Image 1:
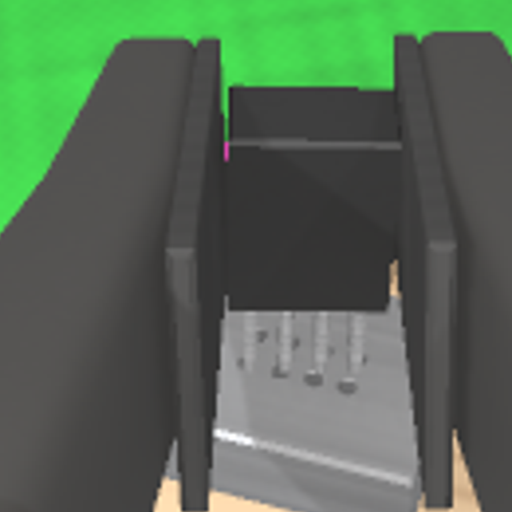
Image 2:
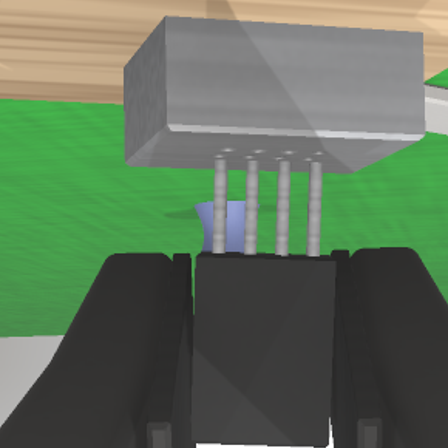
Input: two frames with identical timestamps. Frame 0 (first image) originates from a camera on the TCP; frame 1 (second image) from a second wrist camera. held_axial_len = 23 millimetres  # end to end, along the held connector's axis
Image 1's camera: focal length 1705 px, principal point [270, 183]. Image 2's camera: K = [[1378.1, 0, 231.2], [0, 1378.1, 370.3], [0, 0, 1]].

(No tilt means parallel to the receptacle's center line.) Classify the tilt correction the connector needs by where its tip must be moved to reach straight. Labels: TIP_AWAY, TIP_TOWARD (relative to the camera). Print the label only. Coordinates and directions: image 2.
TIP_AWAY

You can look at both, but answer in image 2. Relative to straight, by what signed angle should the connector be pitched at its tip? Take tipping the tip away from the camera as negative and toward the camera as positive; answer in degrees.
-9°

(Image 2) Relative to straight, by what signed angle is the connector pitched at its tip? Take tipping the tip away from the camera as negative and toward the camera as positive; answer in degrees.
+9°

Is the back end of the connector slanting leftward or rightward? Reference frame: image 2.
It slants leftward.

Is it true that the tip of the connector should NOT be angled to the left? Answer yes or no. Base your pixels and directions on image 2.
no
